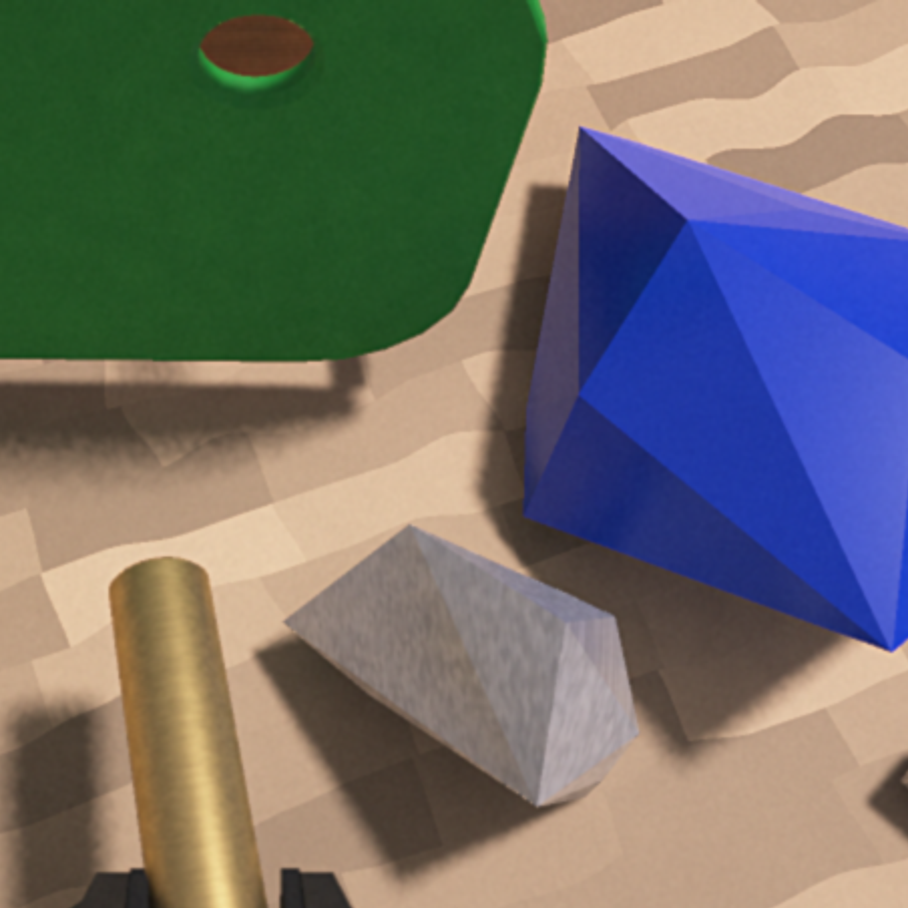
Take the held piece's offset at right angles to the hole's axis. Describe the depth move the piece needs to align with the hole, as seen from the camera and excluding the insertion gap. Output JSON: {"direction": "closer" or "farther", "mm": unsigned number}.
{"direction": "closer", "mm": 35.5}
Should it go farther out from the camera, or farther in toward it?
Farther in toward the camera, 35.5 mm.
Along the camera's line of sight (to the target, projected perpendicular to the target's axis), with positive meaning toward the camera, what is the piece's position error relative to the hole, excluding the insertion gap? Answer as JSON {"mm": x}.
{"mm": -35.5}
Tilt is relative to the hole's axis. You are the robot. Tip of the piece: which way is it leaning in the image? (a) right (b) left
b
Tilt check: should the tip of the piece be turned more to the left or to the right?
right
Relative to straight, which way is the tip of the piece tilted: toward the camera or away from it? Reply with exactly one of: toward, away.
away
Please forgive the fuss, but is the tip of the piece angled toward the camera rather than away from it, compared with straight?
No
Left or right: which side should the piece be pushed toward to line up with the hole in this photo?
right
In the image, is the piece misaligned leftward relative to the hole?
Yes
